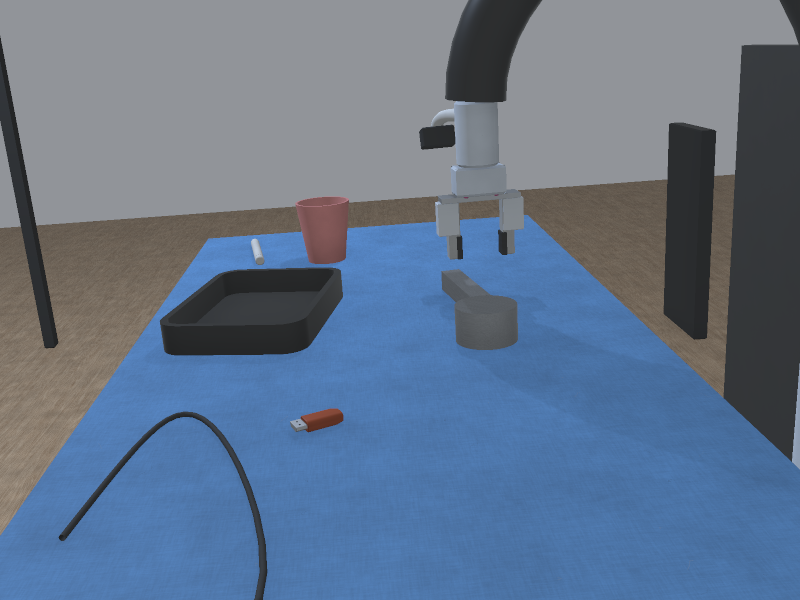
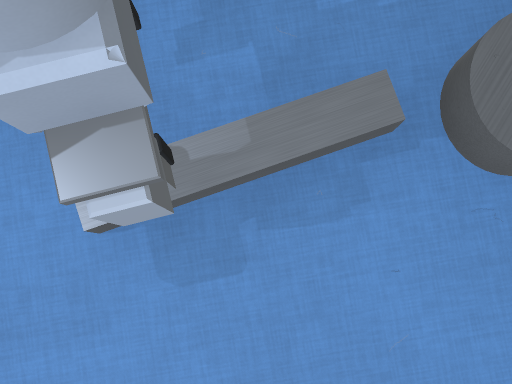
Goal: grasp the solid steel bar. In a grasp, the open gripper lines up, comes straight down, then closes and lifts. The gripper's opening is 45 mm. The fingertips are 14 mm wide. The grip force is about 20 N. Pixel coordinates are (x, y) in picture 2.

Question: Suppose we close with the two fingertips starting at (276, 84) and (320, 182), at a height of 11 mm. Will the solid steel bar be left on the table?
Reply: No.
